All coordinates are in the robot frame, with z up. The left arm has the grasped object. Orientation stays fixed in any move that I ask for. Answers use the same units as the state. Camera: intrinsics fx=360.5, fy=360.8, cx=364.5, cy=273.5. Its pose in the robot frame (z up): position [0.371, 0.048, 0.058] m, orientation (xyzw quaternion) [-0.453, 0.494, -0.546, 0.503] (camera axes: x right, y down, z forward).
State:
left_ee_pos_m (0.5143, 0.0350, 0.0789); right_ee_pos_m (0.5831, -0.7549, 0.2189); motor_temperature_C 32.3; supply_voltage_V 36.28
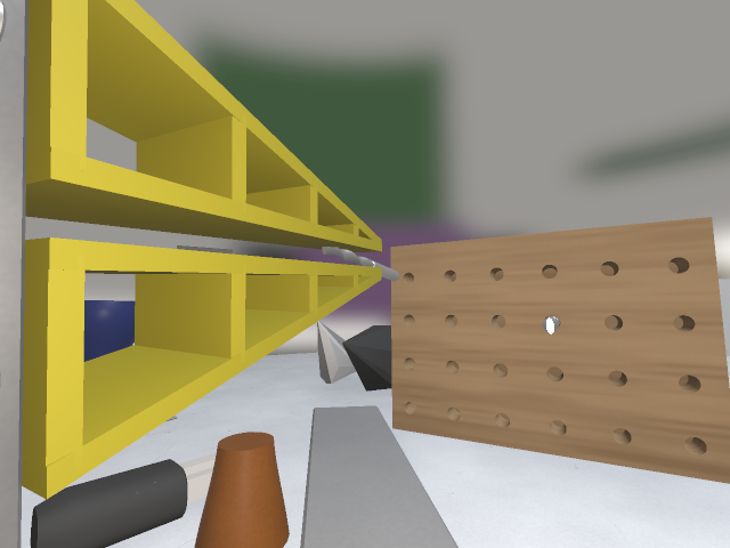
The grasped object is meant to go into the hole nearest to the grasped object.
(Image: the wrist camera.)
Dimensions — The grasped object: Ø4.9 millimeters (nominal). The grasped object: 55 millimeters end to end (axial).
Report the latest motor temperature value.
32.3 C
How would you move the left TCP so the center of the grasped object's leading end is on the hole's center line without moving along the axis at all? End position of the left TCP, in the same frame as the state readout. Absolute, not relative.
(0.5138, 0.0342, 0.0790)
